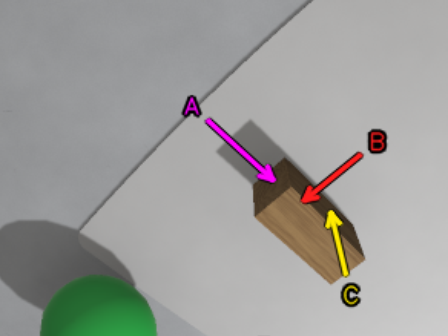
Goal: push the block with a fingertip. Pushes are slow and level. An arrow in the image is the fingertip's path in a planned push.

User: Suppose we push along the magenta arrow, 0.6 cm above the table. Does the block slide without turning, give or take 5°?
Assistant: Yes
